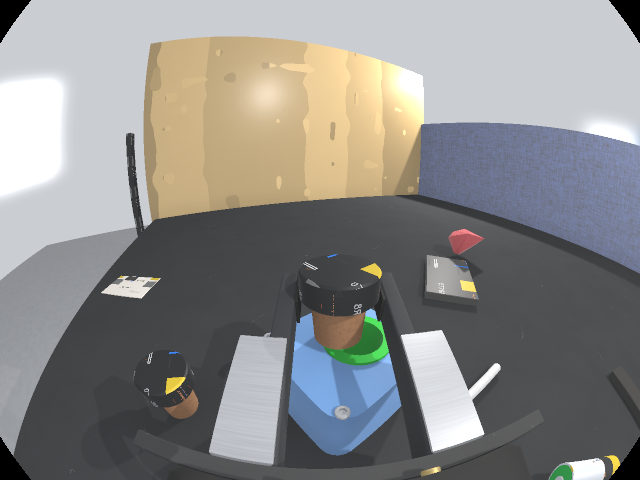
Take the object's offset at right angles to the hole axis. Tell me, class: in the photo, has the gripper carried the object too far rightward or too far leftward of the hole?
It has carried it too far leftward.

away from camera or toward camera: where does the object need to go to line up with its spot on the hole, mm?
away from camera, 2.2 mm

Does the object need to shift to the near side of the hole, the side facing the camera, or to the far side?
far

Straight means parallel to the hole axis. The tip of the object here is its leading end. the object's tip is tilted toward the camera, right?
yes
